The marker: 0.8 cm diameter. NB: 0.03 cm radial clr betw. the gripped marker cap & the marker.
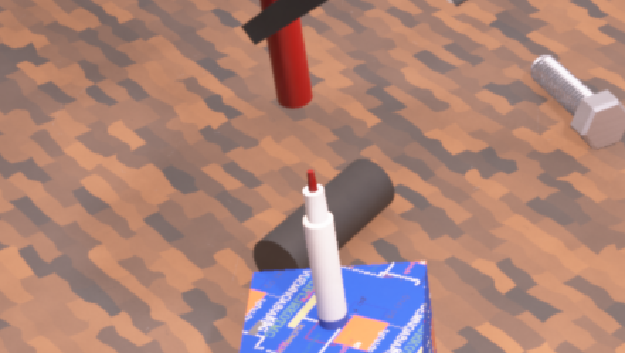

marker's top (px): (310, 171)
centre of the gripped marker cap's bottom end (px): (295, 98)
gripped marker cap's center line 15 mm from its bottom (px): (289, 63)
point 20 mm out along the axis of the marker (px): (303, 124)
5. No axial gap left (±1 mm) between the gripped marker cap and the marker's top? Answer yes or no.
no
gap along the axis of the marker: 33.7 mm
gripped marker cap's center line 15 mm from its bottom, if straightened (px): (289, 61)
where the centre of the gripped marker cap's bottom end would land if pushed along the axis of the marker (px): (307, 178)
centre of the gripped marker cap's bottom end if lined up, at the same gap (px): (297, 91)
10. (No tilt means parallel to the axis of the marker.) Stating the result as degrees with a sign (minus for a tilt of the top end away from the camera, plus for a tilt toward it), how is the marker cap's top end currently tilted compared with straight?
+5°
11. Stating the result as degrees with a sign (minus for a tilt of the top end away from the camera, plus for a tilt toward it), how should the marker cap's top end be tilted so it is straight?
-5°
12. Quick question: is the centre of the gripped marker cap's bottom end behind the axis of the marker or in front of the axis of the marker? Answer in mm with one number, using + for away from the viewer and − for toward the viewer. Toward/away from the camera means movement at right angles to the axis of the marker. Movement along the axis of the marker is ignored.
-4.2
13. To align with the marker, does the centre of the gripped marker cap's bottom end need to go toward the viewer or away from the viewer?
away
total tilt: 5°
